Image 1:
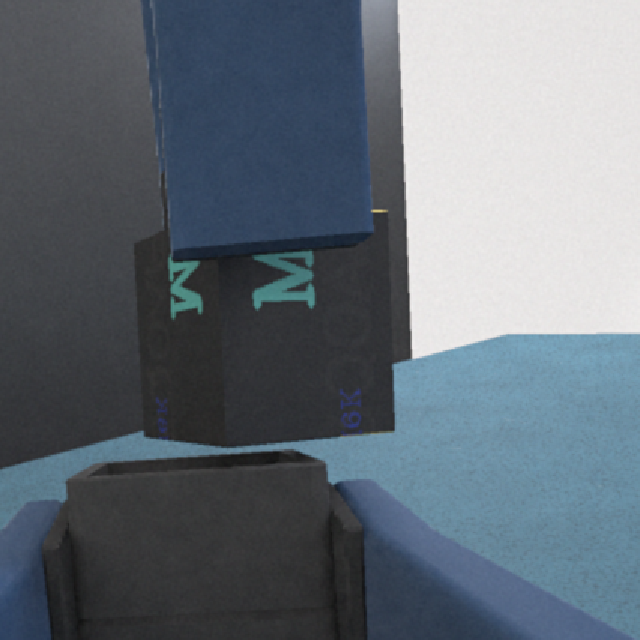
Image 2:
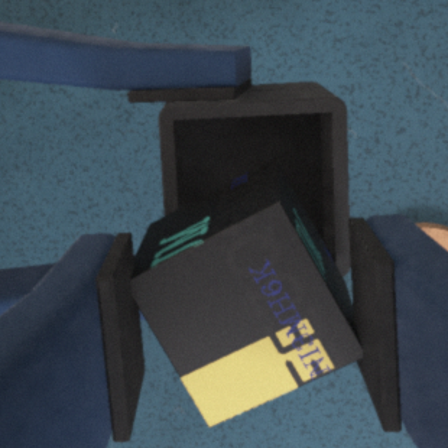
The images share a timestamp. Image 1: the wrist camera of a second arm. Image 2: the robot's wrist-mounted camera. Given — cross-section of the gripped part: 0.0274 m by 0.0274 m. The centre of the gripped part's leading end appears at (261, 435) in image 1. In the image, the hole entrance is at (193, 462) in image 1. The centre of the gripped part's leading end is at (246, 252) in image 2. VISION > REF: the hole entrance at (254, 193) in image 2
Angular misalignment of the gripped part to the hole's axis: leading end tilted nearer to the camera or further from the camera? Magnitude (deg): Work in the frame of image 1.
further, 3°
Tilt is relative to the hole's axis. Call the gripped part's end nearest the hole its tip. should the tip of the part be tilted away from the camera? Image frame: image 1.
no
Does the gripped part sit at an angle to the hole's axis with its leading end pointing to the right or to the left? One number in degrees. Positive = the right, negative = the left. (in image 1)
-2
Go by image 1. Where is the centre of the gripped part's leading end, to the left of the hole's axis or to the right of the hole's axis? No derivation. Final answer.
right
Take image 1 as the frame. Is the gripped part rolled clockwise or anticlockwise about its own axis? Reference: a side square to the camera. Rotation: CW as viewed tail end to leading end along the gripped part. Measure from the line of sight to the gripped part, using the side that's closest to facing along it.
anticlockwise
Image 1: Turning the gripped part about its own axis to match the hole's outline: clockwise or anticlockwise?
clockwise
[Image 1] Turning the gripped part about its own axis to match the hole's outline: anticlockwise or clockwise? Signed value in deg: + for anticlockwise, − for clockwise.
-26
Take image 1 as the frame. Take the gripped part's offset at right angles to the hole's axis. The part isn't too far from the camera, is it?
No, it isn't.
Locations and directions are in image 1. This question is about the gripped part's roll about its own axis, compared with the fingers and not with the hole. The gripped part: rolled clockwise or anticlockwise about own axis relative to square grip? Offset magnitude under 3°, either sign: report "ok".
anticlockwise
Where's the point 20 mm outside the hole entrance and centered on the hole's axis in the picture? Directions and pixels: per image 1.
(183, 335)
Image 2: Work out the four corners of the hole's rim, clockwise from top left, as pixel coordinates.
(173, 120), (332, 112), (335, 265), (181, 270)
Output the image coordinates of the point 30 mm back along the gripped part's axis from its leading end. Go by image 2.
(243, 315)
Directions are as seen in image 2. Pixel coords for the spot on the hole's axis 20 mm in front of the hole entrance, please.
(259, 219)
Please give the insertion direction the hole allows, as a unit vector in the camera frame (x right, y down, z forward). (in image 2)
[0.09, -0.16, 0.98]
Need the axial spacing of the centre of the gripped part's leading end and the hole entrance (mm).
3.6 mm
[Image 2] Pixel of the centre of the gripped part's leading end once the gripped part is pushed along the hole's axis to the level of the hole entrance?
(246, 246)
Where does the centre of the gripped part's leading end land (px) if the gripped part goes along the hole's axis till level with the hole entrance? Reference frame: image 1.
(263, 458)
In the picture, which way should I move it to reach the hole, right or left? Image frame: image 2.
right
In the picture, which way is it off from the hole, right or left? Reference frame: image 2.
left
